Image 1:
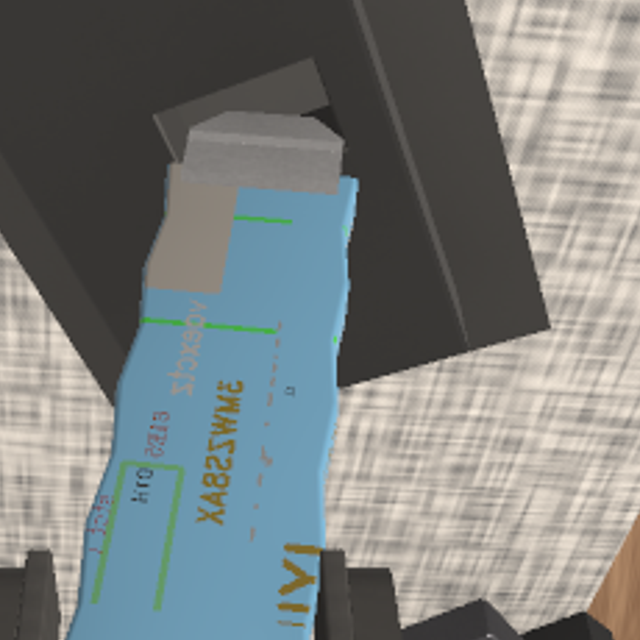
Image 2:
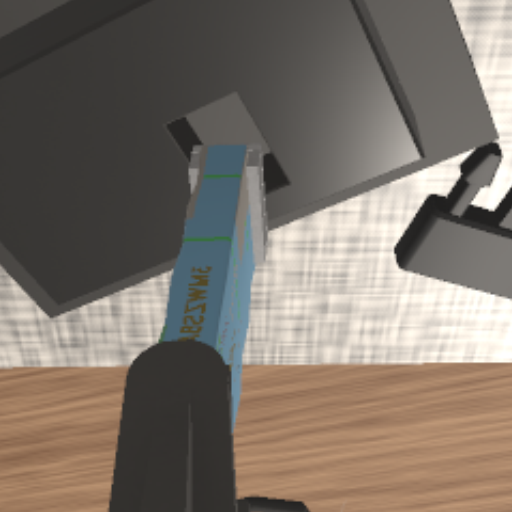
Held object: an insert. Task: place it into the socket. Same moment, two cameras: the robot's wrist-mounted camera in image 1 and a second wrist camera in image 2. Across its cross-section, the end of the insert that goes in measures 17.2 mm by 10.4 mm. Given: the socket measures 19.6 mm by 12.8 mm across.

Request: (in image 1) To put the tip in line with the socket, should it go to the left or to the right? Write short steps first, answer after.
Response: Tip at (270, 135), socket at (252, 132)
Gap along the axis ≈ 1.9 mm
Pushed straight in, it lands at (269, 126)
Its miss has a component of 18.2 px to the right
Scale that way ≈ 8.35 px/mm
Offset = 18.2 / 8.35 = 2.2 mm
So: Left

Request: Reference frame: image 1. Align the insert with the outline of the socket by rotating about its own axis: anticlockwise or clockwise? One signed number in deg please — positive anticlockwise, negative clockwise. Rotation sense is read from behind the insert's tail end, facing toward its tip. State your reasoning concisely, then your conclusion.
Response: Across its tip, its midline runs from (228, 131) to (312, 138)
Matched to the socket, that would run from (231, 144) to (310, 125)
So it's rolled about 22° clockwise
So: 22

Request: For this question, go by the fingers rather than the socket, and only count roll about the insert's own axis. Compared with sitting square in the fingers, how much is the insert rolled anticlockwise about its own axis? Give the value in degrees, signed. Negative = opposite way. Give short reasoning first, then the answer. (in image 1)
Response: Across its tip, its midline runs from (228, 131) to (312, 138)
Square in the fingers, that would run from (228, 131) to (312, 138)
So it's rolled about 0°
So: 0

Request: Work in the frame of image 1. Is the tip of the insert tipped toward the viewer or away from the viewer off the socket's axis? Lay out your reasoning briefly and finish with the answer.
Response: Tip at (270, 135)
50 mm back along its center line: (218, 467)
If it were straight, that would be at (289, 438)
The difference has a component of 29.2 px away from the viewer
At about 7.35 px/mm, that's 29.2 / 7.35 = 4.0 mm
Its tail end leans asin(4.0 / 50) = 5° that way, so its tip points toward the viewer
So: Toward

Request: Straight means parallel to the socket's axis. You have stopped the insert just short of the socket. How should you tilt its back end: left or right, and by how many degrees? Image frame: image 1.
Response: Right, 8°

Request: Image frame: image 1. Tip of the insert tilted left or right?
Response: Right
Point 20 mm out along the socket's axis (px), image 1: (256, 234)
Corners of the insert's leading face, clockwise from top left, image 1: (229, 110), (314, 117), (310, 158), (228, 152)
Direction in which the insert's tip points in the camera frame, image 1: [0.13, -0.79, 0.60]
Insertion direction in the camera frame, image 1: [0.00, -0.74, 0.67]
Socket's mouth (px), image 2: (228, 155)
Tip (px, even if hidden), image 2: (235, 172)
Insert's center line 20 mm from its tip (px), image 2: (224, 239)
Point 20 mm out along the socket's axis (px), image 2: (230, 234)
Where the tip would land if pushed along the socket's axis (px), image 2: (235, 165)
